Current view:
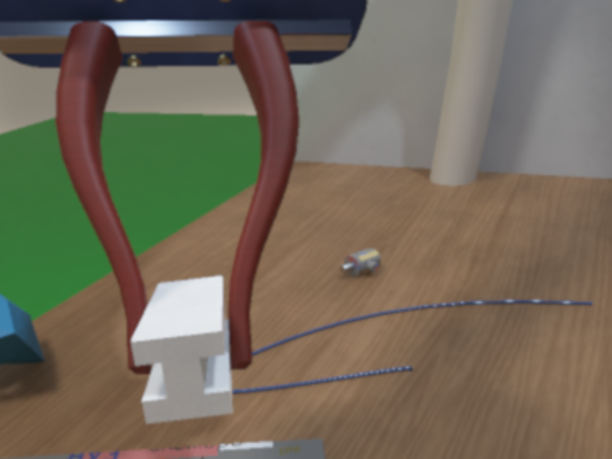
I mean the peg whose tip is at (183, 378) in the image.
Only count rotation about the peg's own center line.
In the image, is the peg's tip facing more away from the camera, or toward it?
toward

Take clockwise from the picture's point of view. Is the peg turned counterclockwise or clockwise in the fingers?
counterclockwise

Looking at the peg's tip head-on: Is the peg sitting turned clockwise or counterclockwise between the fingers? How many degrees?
5.0° counterclockwise

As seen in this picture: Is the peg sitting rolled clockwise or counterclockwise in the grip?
counterclockwise

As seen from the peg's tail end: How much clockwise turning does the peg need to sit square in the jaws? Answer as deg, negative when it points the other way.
-5.0
